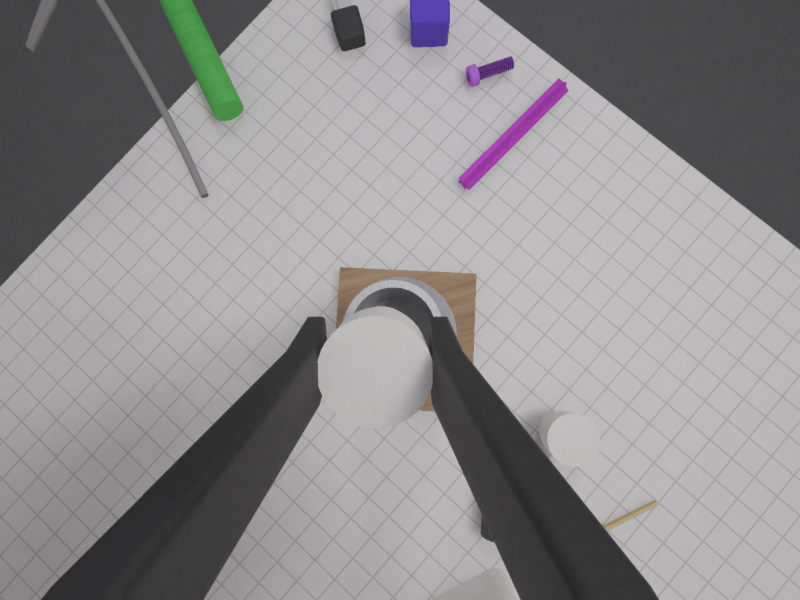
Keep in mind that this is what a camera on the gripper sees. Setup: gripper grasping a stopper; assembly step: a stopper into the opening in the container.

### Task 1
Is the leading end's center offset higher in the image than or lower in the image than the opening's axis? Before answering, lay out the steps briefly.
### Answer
Leading end at (381,339), opening at (392,329)
Gap along the axis ≈ 5.0 mm
Pushed straight in, it lands at (382,340)
Its miss has a component of 10.4 px down in the image
Scale that way ≈ 3.25 px/mm
Offset = 10.4 / 3.25 = 3.2 mm
=> Lower
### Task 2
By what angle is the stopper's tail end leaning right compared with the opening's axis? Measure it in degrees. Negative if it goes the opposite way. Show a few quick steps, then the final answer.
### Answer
Leading end at (381,339)
30 mm back along its center line: (375,372)
If it were straight, that would be at (371,337)
The difference has a component of 3.6 px right
At about 4.26 px/mm, that's 3.6 / 4.26 = 0.8 mm
Its tail end leans asin(0.8 / 30) = 2° that way, so its leading end points left
=> 2
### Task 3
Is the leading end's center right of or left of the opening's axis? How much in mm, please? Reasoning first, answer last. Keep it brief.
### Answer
Leading end at (381,339), opening at (392,329)
Gap along the axis ≈ 5.0 mm
Pushed straight in, it lands at (382,340)
Its miss has a component of 10.3 px left
Scale that way ≈ 3.23 px/mm
Offset = 10.3 / 3.23 = 3.2 mm
=> Left, 3.2 mm
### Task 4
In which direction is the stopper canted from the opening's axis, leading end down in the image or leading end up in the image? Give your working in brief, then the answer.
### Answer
Leading end at (381,339)
30 mm back along its center line: (375,372)
If it were straight, that would be at (371,337)
The difference has a component of 35.0 px down in the image
At about 4.3 px/mm, that's 35.0 / 4.3 = 8.1 mm
Its tail end leans asin(8.1 / 30) = 16° that way, so its leading end points up in the image
=> Up
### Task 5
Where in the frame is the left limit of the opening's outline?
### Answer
(350,329)
